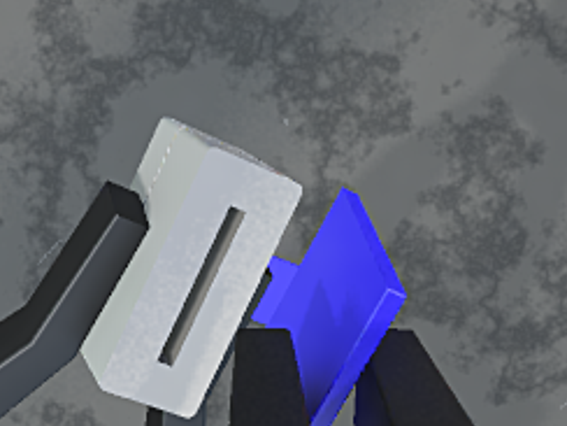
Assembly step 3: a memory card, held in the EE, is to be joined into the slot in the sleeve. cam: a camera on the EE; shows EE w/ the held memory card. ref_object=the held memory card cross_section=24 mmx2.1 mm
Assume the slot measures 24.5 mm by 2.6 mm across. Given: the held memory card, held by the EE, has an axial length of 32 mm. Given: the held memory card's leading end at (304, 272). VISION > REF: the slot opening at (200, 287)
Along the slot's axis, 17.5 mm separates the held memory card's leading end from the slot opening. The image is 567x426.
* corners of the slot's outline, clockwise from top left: (230, 205), (246, 212), (172, 366), (156, 361)
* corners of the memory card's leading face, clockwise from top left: (342, 186), (357, 193), (269, 353), (254, 347)
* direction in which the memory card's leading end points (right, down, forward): [0.03, -0.35, 0.94]
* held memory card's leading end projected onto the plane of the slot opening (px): (255, 234)

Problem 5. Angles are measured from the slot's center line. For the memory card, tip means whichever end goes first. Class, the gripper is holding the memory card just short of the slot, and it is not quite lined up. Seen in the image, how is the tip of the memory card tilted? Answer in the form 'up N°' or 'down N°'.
up 3°

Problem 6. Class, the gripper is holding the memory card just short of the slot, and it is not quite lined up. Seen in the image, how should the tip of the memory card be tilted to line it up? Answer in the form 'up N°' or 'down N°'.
down 3°

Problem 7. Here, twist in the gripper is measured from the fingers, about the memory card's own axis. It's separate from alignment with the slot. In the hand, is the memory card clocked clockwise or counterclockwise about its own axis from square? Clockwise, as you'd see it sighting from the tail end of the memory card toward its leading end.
clockwise

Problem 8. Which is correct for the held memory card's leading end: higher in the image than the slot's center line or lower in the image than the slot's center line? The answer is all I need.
higher

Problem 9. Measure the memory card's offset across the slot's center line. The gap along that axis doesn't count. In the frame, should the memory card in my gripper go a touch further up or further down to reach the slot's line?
down

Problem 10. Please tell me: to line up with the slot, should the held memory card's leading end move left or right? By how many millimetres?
8.0 mm left

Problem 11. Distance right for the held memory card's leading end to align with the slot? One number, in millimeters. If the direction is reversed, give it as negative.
-8.0
